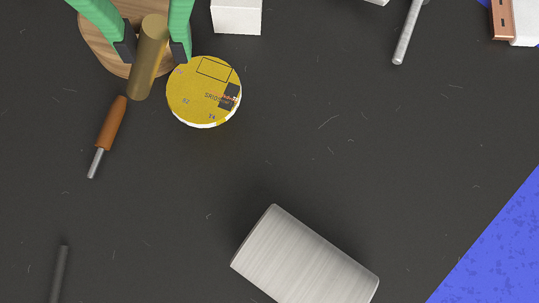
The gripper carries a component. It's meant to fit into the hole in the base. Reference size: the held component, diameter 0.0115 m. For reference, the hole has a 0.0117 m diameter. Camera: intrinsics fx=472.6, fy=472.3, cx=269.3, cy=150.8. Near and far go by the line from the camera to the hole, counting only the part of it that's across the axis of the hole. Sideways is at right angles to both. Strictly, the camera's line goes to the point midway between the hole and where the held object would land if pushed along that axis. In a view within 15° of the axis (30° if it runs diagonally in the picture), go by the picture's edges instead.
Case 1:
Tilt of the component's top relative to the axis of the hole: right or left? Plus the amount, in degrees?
right, 19 deg
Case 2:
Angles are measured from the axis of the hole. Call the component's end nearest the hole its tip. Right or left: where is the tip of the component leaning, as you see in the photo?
left
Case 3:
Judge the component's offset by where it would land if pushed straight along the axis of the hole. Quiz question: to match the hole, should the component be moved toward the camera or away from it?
Away from it
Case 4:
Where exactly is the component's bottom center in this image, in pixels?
(137, 90)
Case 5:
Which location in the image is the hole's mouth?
(137, 24)
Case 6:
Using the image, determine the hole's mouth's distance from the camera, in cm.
27.7 cm
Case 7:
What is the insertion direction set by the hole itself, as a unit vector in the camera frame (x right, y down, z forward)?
[-0.02, 0.28, 0.96]
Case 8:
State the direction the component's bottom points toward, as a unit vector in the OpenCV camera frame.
[-0.37, 0.30, 0.88]
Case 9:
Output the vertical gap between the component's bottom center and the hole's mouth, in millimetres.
10.3 mm
